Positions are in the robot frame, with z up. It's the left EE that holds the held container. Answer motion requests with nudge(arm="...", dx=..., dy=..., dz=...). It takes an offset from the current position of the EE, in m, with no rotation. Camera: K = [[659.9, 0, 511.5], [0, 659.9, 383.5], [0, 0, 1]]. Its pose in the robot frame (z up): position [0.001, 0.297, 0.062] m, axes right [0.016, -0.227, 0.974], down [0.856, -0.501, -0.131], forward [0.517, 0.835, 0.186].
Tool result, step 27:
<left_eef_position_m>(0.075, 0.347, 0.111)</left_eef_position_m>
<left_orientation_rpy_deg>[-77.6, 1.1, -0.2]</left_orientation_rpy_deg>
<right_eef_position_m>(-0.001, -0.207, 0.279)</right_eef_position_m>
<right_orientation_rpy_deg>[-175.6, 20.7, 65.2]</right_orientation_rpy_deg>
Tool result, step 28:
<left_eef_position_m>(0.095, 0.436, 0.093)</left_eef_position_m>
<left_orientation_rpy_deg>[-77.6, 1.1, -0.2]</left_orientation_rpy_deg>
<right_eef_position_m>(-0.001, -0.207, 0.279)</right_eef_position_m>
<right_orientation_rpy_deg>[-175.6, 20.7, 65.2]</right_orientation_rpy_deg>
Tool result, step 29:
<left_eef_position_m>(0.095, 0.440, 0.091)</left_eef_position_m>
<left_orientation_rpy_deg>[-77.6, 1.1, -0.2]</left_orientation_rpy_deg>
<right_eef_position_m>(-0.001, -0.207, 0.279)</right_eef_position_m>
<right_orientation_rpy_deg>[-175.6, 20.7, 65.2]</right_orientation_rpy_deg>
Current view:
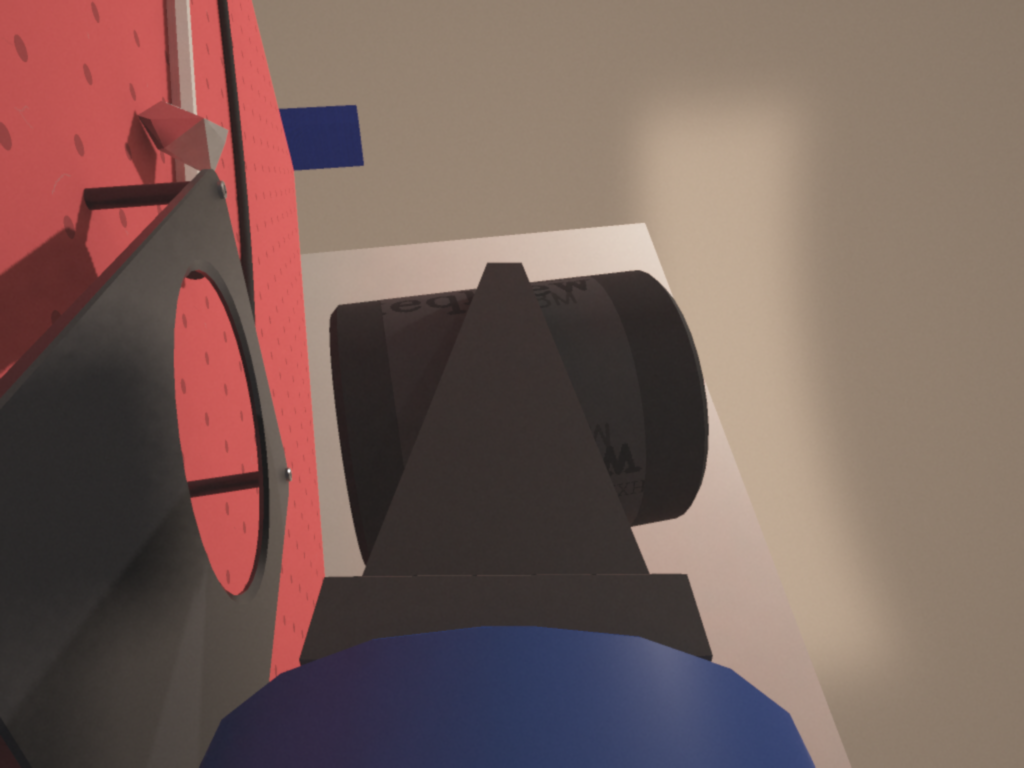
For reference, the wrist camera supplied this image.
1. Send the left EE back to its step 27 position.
nudge(arm="left", dx=-0.020, dy=-0.093, dz=0.020)
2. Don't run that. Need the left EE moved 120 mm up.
nudge(arm="left", dx=0.000, dy=0.000, dz=0.120)
